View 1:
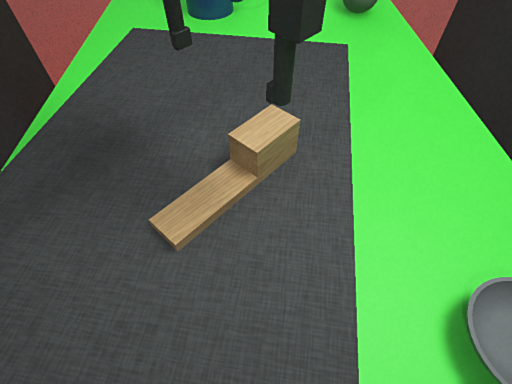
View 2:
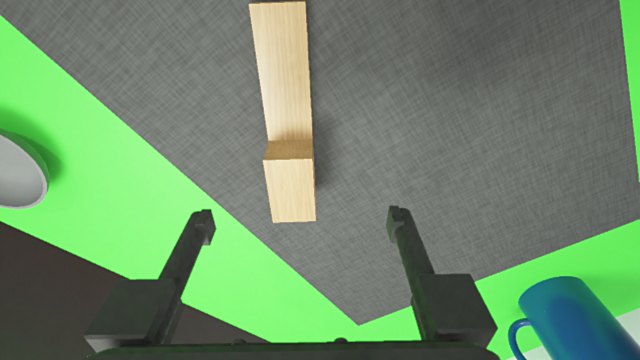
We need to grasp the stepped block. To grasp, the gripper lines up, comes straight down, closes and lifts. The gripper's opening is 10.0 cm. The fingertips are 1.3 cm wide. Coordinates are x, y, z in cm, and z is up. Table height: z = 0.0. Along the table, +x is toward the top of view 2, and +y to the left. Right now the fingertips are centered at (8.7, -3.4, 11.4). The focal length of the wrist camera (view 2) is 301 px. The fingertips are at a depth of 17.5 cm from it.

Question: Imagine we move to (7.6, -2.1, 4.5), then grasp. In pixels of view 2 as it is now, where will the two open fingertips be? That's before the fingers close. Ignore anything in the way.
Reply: (224, 171) and (351, 169)

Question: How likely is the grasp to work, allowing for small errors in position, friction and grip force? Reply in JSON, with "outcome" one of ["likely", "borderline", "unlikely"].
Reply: {"outcome": "borderline"}
